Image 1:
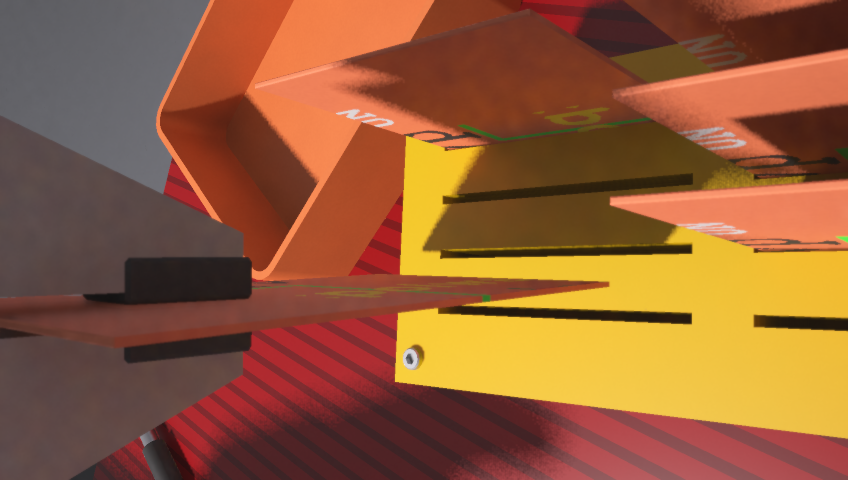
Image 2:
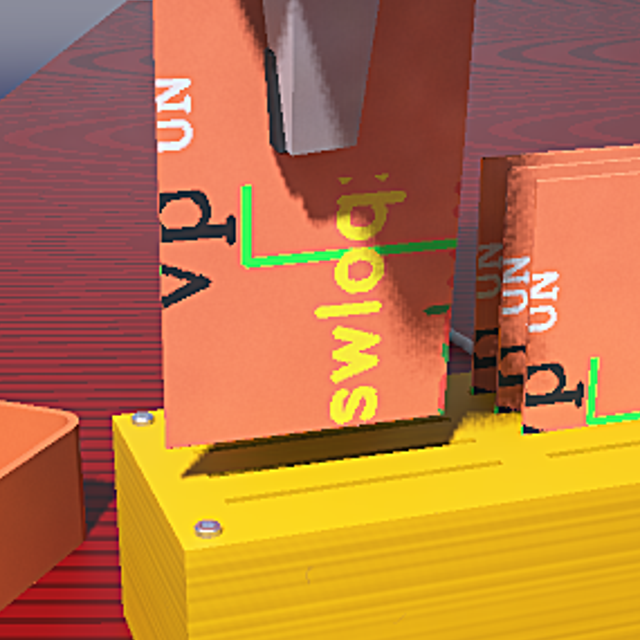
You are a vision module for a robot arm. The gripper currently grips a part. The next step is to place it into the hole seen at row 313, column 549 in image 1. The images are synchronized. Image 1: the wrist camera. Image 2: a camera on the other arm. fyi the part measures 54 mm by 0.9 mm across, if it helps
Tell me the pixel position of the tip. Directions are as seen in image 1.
(480,279)
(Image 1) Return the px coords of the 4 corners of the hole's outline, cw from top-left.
(439,304), (689,312), (689,324), (439,313)
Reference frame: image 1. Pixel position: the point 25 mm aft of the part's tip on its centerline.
(390,287)
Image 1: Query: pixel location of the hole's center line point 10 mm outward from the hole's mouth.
(520,311)
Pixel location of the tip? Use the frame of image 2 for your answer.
(307,430)
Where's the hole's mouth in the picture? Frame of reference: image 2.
(367,481)
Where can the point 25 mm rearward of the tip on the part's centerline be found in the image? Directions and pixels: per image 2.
(310,308)
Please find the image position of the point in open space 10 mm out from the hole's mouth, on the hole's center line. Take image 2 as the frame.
(367,432)
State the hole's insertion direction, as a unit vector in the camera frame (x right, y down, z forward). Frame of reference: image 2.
[0.02, 0.93, 0.36]
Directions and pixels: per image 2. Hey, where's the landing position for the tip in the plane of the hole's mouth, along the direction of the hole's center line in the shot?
(307,476)
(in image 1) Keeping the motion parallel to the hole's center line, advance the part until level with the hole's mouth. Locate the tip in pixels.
(507,282)
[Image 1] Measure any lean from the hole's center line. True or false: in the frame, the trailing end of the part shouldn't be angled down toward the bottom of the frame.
True
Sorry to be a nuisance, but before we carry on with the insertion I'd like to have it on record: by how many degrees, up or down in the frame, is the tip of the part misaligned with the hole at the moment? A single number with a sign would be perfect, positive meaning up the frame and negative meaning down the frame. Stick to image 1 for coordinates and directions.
+6°
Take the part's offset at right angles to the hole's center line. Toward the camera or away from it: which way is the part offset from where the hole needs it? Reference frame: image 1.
Away
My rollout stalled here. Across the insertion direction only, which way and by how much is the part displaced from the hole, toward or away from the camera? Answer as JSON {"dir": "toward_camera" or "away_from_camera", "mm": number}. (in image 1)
{"dir": "away_from_camera", "mm": 10.0}
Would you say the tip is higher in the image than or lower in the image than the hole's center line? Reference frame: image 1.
higher
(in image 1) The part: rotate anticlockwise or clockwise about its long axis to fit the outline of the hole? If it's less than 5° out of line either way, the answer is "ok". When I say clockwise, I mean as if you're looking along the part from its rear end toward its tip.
ok
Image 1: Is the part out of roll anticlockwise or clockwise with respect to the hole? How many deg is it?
1° clockwise
